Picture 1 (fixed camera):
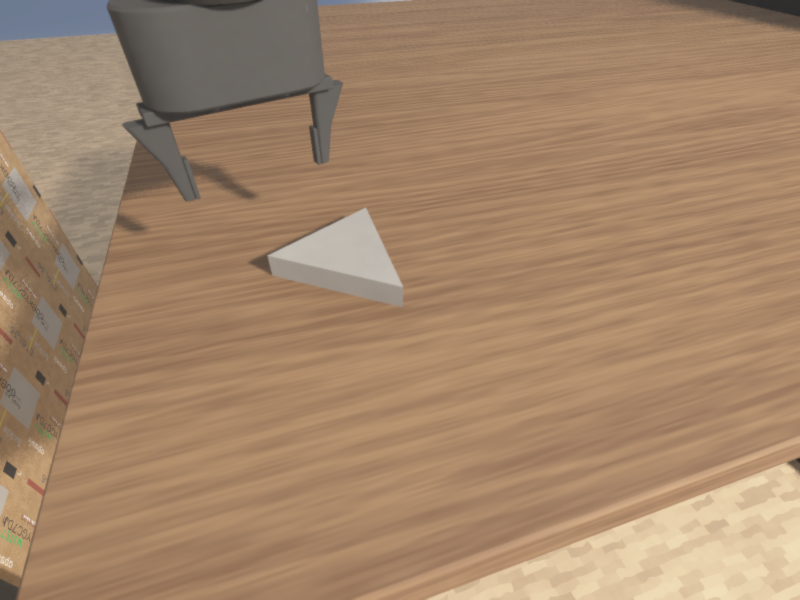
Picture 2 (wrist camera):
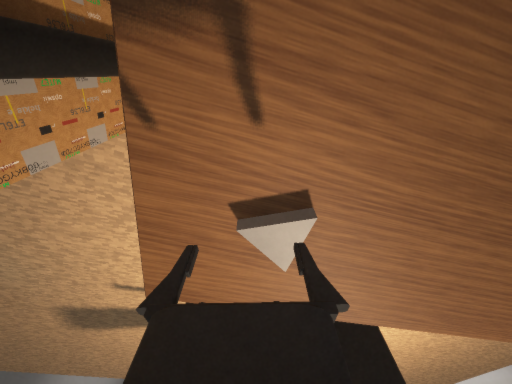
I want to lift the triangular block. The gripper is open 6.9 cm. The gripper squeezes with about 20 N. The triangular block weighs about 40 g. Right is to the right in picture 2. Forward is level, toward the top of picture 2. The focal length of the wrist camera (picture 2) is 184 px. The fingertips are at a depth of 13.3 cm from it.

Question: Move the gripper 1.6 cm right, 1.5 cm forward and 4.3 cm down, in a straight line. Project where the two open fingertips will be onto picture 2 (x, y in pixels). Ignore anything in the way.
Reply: (225, 197) and (304, 195)

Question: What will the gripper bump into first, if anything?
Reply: Nothing

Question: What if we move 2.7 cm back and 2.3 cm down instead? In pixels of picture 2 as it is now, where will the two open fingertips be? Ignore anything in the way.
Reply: (209, 247) and (285, 245)

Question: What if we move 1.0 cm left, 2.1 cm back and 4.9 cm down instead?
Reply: (204, 222) and (273, 221)

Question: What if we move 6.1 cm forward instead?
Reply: (179, 171) and (306, 167)

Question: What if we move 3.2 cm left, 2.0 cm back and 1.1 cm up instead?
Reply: (155, 277) and (249, 275)

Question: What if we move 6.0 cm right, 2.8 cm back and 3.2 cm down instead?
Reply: (274, 240) and (347, 239)

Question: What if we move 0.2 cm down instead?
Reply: (199, 244) and (293, 242)

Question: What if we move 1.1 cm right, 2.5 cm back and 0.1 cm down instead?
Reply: (217, 267) and (303, 265)
